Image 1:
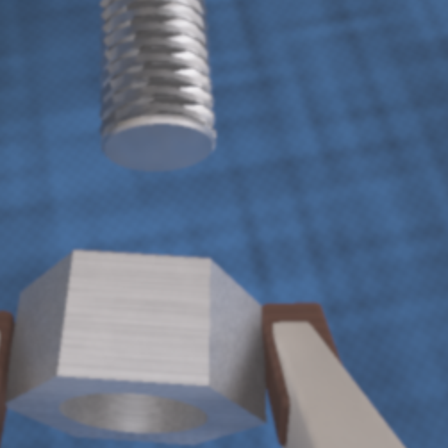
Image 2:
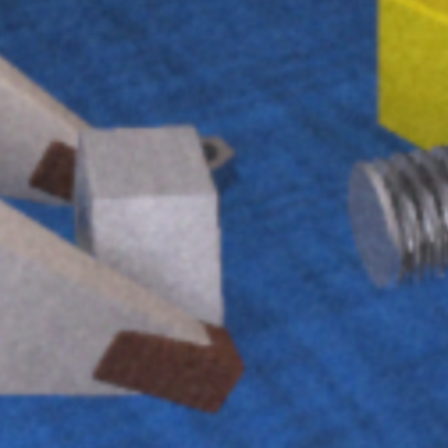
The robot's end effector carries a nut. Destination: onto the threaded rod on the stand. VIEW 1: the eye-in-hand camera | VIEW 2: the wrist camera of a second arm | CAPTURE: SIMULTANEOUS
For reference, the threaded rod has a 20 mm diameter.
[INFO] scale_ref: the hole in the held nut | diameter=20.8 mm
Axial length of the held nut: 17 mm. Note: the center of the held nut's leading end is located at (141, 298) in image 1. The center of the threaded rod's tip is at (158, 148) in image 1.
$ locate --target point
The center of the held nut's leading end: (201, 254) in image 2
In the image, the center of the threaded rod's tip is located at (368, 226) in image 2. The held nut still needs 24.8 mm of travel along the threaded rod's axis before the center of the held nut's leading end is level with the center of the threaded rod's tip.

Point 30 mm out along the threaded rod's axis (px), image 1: (165, 330)
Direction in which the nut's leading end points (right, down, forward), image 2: [0.91, -0.04, 0.42]
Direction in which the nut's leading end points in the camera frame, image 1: [0.06, -0.81, 0.58]
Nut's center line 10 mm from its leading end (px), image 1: (136, 364)
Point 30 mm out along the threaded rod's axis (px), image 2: (171, 269)
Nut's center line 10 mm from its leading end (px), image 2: (133, 258)
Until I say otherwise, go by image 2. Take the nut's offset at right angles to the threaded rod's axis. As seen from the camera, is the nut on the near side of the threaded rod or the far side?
far
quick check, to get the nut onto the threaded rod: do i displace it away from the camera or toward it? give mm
toward the camera, 3.3 mm
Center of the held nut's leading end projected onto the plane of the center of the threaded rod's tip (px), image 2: (360, 219)
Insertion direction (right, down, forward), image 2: [0.88, -0.19, 0.43]
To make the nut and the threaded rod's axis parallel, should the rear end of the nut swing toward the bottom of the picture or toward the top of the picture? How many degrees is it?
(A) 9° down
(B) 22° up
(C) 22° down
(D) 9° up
A
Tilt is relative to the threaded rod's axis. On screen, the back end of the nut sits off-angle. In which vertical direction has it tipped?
Up
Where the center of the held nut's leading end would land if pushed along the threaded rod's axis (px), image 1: (137, 151)
